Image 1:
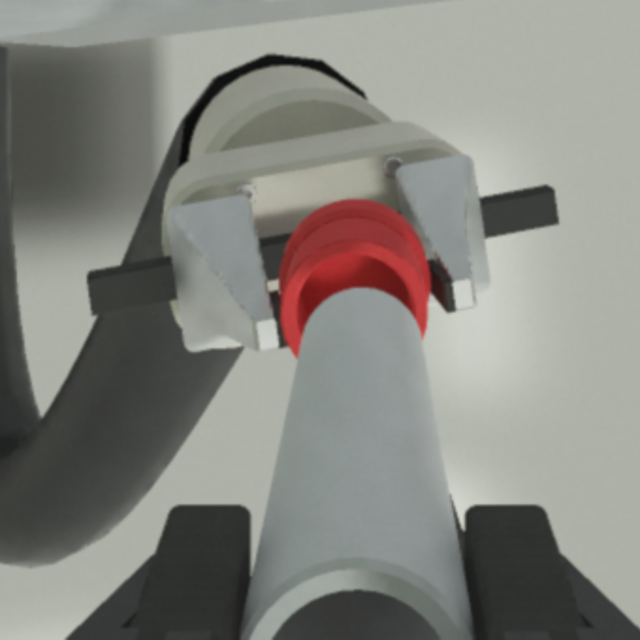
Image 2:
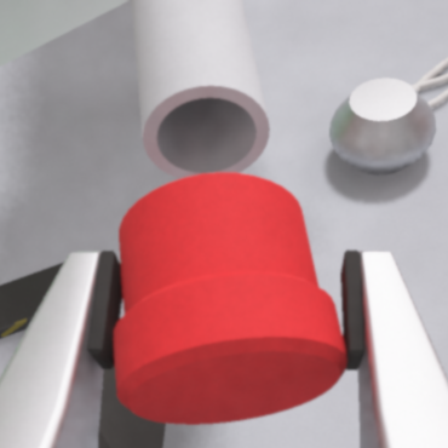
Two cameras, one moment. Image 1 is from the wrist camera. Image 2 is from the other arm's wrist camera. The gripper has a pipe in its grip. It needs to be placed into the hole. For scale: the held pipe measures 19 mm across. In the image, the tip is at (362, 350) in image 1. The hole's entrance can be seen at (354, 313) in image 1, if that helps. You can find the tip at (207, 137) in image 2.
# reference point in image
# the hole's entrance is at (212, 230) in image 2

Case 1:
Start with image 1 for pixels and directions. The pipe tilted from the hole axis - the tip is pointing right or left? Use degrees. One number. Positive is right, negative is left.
0.5
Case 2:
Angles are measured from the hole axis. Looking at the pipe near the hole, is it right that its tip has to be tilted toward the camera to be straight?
Yes
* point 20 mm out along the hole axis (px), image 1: (353, 360)
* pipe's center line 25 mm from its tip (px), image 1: (361, 412)
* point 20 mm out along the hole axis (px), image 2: (196, 120)
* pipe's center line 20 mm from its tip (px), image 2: (193, 49)
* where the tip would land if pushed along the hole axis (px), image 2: (220, 228)
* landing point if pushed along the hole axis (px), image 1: (361, 313)
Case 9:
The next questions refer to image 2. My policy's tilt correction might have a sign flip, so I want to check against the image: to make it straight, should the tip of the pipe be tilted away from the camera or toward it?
The tip should be tilted away from the camera.
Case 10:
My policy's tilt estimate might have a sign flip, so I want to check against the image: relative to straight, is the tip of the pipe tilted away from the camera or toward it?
The tip is tilted toward the camera.
